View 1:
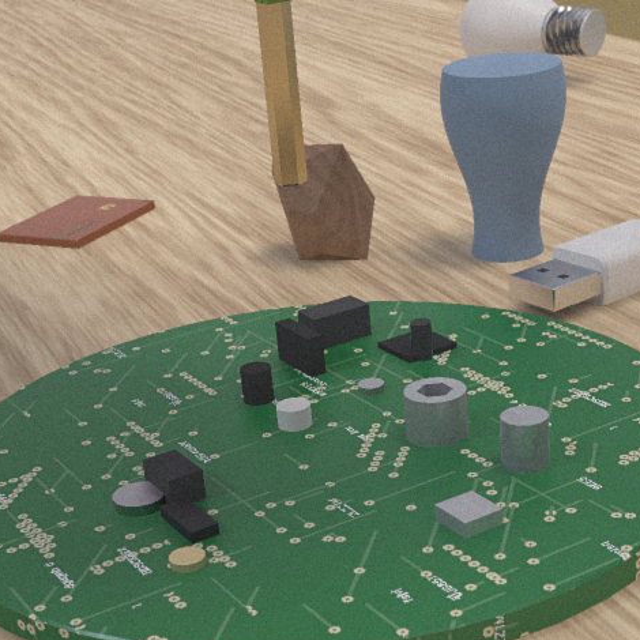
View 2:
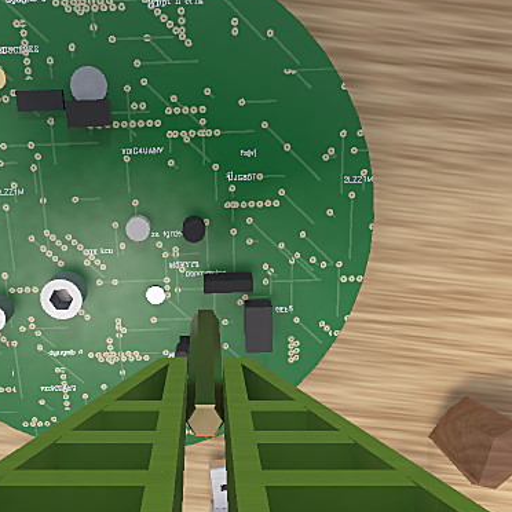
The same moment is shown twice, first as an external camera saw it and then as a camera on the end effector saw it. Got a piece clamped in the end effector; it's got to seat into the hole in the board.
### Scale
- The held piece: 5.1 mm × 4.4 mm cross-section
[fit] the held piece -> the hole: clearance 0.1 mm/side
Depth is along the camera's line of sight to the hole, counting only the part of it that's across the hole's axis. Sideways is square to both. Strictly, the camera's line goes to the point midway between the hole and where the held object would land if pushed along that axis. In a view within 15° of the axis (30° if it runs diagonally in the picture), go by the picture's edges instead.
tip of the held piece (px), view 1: (291, 182)
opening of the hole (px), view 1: (434, 389)
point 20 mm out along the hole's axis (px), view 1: (427, 259)
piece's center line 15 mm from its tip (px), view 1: (281, 84)
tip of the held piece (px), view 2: (205, 320)
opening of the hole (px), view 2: (61, 299)
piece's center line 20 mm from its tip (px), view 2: (205, 363)
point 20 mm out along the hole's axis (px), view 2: (39, 330)
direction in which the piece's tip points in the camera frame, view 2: [0.00, -0.33, 0.95]
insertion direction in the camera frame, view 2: [0.00, -0.33, 0.95]
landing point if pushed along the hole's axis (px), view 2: (205, 281)
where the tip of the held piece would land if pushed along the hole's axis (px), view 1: (306, 336)
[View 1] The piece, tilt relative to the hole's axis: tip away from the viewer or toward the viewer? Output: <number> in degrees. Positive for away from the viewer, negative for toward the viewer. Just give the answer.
0
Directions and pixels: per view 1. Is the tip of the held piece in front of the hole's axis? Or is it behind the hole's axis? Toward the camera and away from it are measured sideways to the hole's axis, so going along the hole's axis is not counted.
behind
